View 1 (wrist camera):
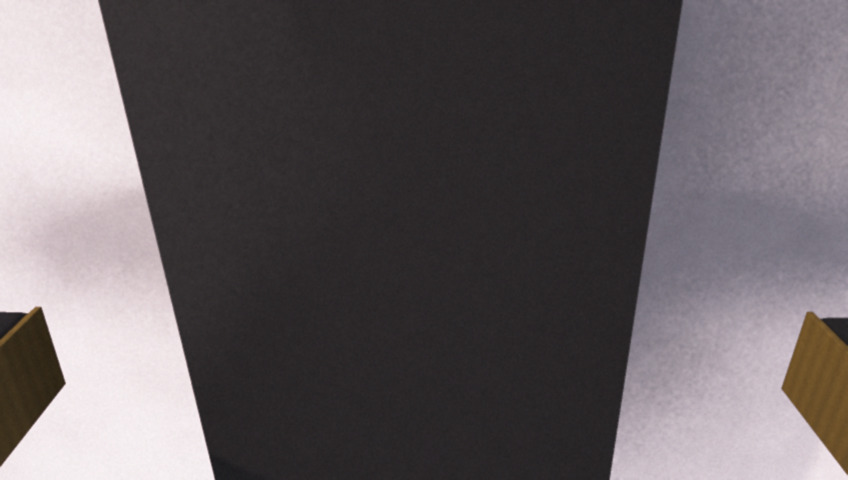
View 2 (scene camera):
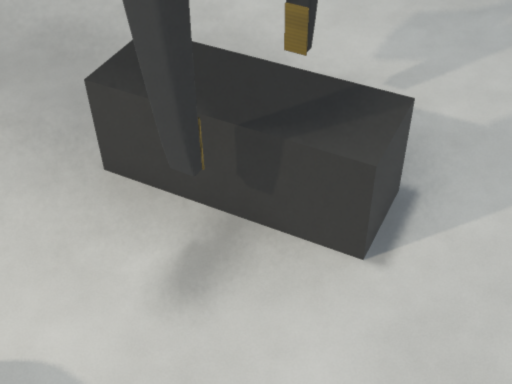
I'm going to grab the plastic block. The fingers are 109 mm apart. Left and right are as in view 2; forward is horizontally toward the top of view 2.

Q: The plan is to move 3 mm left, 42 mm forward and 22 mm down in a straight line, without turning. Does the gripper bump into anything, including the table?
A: Yes.
